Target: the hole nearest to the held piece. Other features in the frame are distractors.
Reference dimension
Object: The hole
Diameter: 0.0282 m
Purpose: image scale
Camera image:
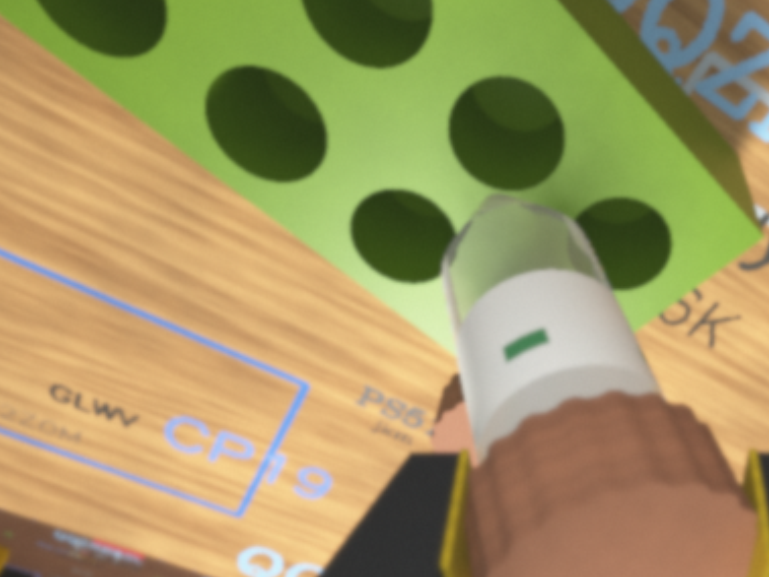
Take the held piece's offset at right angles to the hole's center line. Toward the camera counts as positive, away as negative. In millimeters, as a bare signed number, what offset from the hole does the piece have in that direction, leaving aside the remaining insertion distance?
4.4
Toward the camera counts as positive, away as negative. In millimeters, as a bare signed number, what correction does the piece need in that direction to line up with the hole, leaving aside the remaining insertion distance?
-4.4
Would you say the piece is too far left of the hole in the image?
No
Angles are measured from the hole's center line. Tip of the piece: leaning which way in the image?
Left
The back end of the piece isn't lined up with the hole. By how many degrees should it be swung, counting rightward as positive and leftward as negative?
-15°
